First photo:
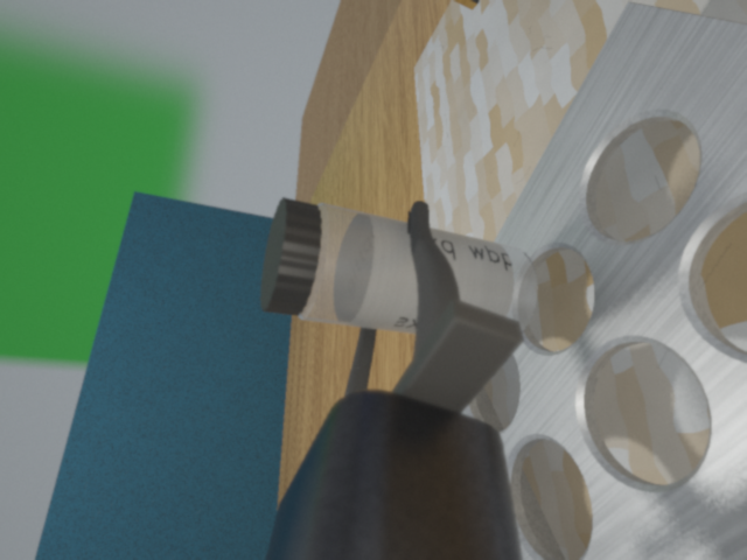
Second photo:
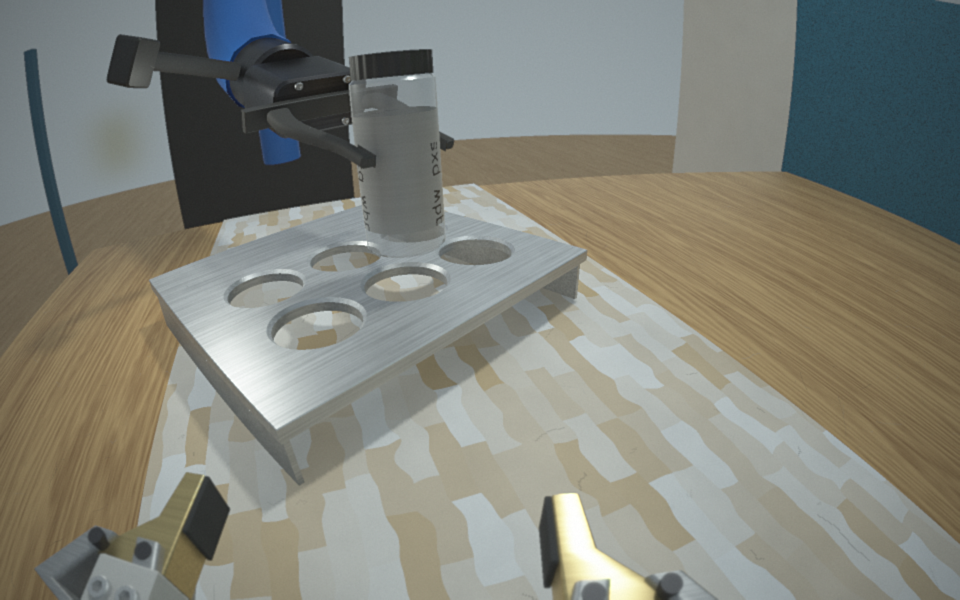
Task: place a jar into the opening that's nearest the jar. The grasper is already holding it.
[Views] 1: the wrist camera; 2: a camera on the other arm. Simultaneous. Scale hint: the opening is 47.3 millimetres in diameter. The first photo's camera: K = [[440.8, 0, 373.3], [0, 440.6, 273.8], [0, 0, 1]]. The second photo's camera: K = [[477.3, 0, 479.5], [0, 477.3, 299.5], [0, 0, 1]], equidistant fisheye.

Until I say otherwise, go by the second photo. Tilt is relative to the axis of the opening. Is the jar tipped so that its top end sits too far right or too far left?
left

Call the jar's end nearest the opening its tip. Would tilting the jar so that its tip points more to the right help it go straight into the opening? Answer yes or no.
no

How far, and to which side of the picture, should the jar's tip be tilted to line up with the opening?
2° to the left

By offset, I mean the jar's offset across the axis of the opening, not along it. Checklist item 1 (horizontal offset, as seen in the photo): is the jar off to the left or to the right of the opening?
Right

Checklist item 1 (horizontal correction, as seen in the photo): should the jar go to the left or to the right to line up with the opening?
Left

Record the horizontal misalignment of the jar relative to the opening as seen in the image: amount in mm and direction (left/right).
2 mm right

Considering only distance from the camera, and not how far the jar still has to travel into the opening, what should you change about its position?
Move it closer to the camera

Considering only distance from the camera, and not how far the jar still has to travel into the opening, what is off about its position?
It is too far from the camera

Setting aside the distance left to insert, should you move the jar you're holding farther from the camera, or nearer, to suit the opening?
Nearer
